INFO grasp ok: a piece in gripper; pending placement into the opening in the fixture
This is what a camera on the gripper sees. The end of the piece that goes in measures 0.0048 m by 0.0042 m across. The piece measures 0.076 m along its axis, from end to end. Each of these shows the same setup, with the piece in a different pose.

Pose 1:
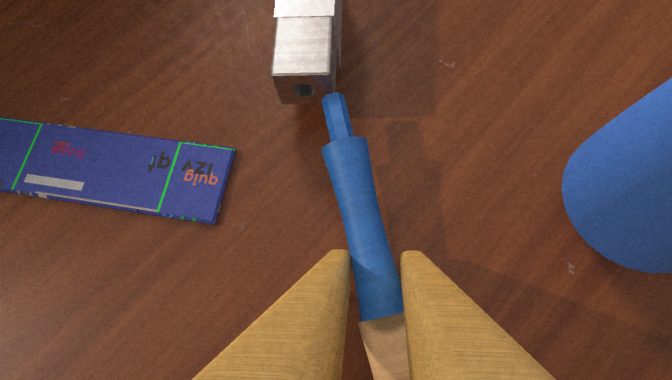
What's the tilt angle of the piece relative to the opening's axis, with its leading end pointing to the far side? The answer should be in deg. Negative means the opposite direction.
-5
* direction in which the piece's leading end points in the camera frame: [-0.22, -0.94, 0.26]

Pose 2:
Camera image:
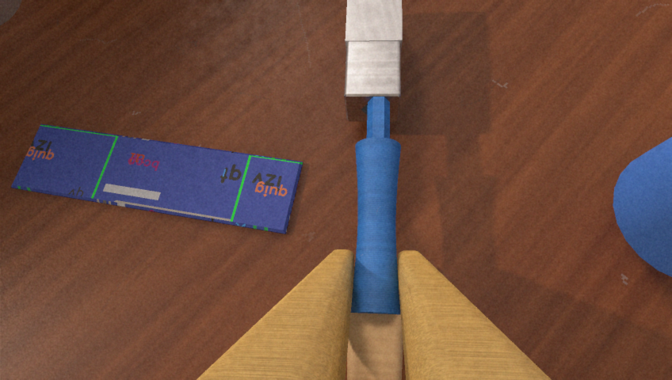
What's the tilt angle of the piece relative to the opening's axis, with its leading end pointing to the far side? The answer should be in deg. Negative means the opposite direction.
0
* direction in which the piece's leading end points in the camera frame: [0.05, -0.93, 0.37]

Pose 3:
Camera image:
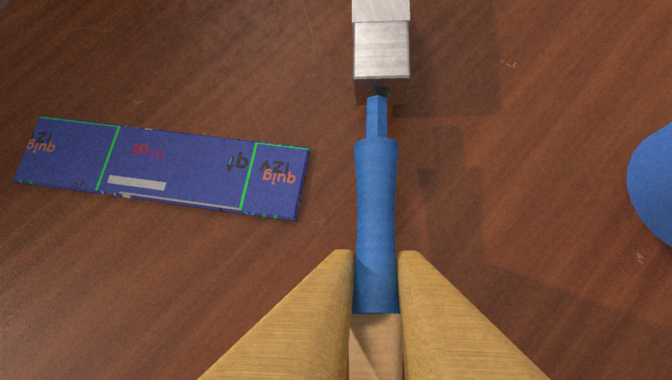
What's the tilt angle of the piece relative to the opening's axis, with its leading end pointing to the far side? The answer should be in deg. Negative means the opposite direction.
1
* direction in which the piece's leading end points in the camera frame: [0.04, -0.93, 0.36]

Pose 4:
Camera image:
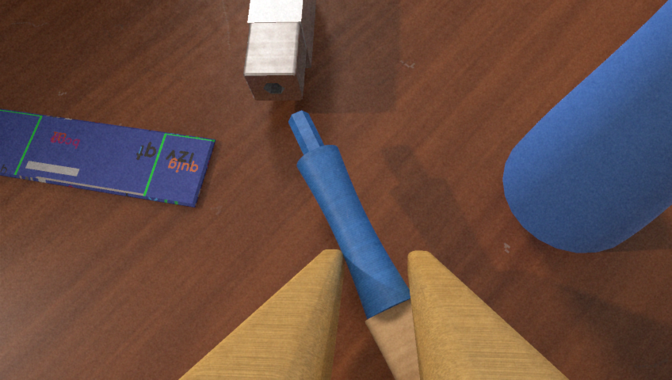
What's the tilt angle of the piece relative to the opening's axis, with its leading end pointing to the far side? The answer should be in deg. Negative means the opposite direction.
8
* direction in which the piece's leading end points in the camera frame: [-0.41, -0.83, 0.38]

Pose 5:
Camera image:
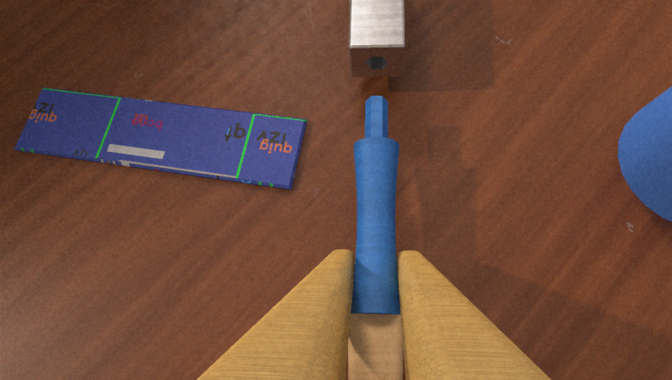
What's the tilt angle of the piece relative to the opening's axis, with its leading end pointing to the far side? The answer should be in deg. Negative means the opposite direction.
0
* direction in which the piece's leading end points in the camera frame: [0.04, -0.93, 0.36]

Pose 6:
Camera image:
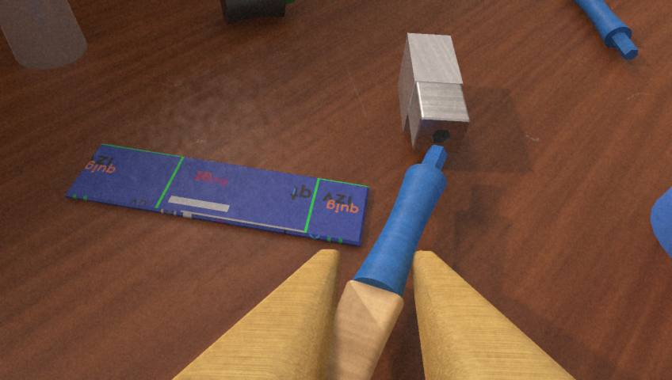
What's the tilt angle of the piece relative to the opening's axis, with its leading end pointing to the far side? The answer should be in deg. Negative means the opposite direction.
14
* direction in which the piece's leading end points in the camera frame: [0.39, -0.61, 0.69]

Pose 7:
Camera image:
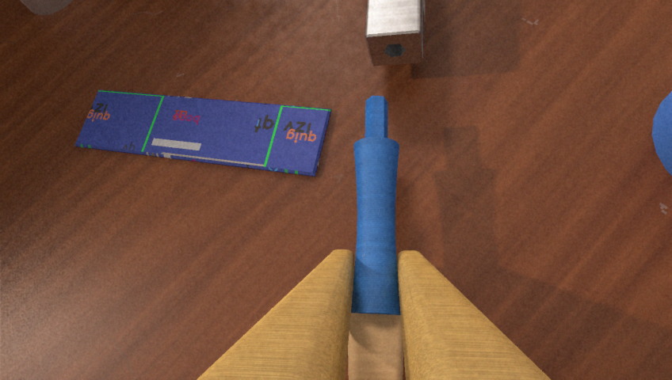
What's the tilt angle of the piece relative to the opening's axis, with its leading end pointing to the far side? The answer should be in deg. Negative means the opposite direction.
0
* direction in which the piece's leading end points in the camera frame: [0.04, -0.93, 0.36]

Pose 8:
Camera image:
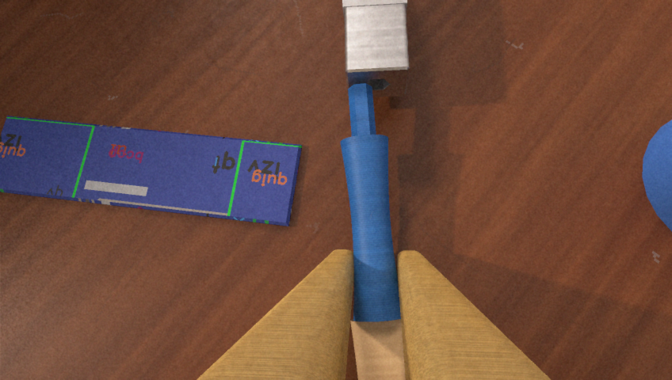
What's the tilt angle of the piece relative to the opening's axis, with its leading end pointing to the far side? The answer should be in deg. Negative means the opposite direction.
-7
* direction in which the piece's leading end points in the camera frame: [-0.07, -0.99, 0.15]
